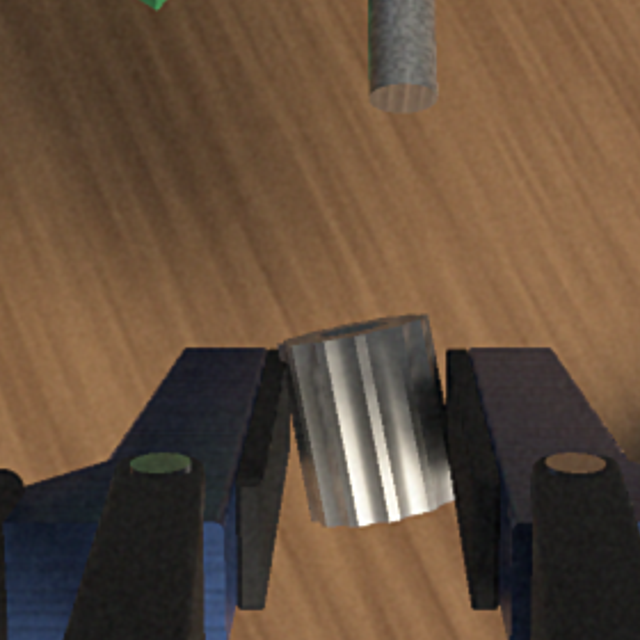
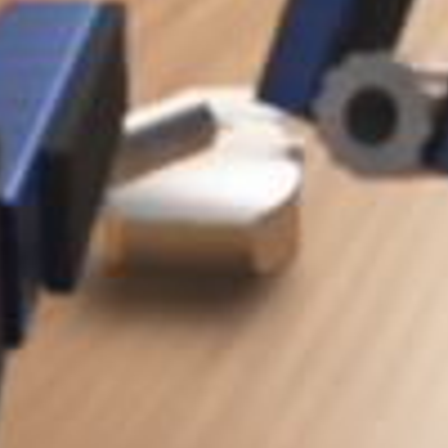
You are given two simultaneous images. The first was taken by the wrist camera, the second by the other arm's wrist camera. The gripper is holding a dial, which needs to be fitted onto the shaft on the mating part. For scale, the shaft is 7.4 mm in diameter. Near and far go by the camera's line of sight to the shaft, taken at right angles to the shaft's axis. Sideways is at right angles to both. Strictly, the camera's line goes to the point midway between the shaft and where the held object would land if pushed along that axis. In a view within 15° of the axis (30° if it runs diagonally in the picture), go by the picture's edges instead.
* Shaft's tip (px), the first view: (403, 98)
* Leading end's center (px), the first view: (352, 329)
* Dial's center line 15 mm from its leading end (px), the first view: (380, 470)
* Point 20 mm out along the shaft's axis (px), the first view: (406, 276)
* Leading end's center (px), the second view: (371, 116)
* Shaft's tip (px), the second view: (195, 121)
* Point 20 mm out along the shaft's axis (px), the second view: (315, 73)
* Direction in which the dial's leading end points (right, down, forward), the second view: [-0.48, -0.16, -0.86]
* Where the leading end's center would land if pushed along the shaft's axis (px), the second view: (230, 178)
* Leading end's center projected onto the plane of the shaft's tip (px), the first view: (351, 119)
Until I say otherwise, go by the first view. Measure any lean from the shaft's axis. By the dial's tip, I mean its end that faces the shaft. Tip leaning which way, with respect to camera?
Toward the camera.
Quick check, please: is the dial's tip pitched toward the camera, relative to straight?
Yes
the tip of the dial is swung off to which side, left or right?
left
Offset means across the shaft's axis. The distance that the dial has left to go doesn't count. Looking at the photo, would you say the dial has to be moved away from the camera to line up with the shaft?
No
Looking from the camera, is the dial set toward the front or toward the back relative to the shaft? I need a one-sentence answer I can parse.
It is set toward the back.
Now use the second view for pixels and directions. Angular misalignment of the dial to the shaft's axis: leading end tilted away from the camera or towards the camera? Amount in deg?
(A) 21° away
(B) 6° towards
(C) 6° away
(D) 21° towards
D
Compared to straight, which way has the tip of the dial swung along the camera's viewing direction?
Toward the camera
